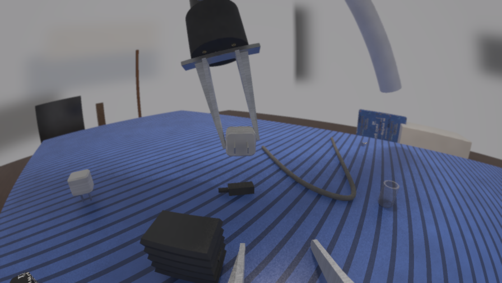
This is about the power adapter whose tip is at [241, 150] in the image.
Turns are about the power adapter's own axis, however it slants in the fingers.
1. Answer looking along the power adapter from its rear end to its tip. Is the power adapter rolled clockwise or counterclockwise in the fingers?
counterclockwise

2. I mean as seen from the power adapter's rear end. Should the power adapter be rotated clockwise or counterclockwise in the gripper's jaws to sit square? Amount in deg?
clockwise, 12.4°

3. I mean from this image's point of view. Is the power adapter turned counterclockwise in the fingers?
no

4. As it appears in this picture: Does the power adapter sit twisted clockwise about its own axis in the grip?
yes
